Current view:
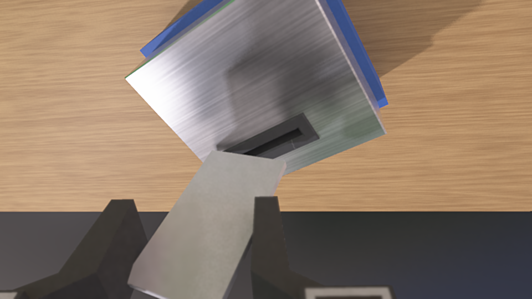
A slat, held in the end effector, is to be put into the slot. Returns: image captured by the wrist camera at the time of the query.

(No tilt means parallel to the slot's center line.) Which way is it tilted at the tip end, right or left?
right
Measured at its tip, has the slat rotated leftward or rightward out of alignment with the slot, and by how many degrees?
Rightward, 12°
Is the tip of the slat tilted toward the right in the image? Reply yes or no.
yes
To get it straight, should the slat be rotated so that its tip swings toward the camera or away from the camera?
Away from the camera
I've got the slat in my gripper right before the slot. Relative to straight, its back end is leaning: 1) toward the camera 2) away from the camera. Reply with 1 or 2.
2
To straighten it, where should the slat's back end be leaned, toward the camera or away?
It should be leaned toward the camera.
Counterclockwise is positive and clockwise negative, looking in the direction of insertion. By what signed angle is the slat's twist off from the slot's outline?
-25°
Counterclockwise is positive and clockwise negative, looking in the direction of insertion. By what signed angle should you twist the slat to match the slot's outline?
+25°
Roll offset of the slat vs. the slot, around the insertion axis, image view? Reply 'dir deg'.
cw 25
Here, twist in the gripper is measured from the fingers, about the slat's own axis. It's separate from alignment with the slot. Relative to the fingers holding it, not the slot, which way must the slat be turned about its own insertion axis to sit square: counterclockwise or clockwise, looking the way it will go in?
Clockwise
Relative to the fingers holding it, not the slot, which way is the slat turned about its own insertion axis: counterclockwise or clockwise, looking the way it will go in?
Counterclockwise
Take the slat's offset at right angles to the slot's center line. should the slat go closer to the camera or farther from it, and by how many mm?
closer to the camera, 2.4 mm
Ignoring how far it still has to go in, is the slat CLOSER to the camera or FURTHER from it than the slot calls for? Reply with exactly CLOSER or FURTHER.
FURTHER
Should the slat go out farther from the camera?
No
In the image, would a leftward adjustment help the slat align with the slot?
No
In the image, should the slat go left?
No
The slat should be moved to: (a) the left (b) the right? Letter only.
b
